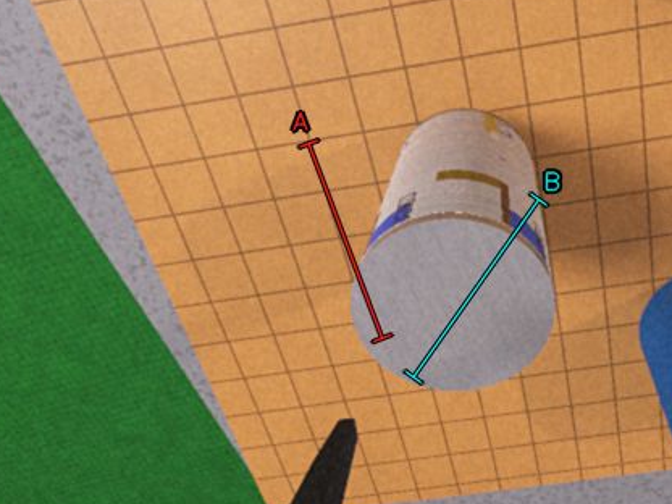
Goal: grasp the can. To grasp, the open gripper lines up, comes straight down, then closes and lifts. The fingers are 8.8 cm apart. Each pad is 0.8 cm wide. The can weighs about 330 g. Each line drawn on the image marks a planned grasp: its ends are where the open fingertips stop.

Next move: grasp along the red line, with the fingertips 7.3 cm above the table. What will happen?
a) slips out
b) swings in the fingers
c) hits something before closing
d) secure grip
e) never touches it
e
